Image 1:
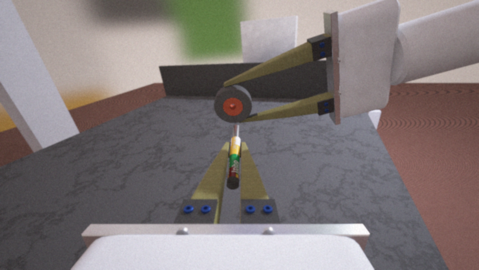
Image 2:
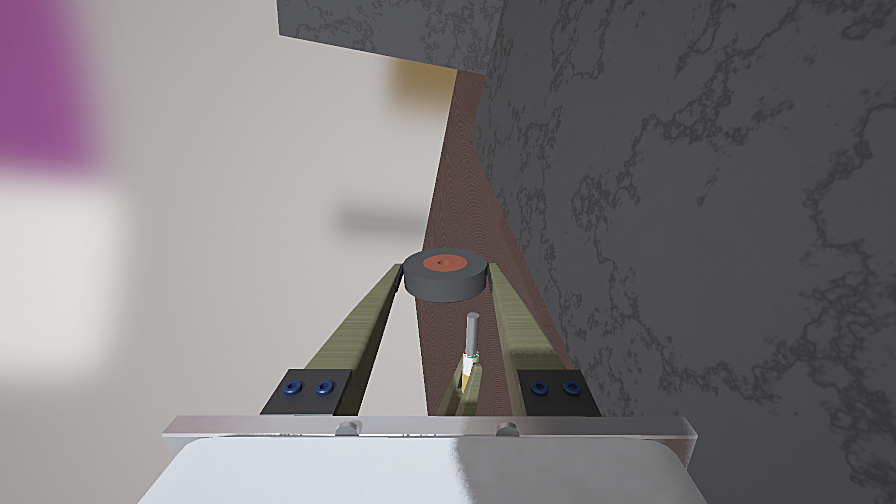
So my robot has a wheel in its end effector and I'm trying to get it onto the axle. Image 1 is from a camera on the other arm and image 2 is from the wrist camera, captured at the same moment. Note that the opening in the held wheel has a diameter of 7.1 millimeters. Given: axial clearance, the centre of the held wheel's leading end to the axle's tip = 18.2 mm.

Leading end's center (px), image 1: (232, 107)
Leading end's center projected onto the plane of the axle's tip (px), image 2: (444, 314)

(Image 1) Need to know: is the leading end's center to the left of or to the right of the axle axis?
Left
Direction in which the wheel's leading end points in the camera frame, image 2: [0.01, 0.92, 0.38]
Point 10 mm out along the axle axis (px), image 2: (474, 298)

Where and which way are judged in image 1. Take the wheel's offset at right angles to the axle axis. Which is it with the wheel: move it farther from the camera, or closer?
Move it farther from the camera, 14.0 mm.

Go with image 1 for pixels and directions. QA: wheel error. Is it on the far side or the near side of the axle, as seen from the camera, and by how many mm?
Near side, 14.0 mm
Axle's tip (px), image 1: (236, 127)
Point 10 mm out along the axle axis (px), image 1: (236, 122)
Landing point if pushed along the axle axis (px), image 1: (232, 114)

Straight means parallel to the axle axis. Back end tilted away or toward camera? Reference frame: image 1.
toward

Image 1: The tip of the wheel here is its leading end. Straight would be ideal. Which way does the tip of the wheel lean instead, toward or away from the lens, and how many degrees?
Away from the lens, 1.9°
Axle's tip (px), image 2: (473, 315)
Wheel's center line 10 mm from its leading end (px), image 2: (445, 265)
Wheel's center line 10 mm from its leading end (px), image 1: (233, 103)
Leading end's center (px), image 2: (445, 283)
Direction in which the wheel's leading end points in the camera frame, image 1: [0.00, 0.60, -0.80]

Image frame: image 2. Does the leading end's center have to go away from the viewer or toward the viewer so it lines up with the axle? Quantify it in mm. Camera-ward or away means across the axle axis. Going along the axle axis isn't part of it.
Away, 0.6 mm
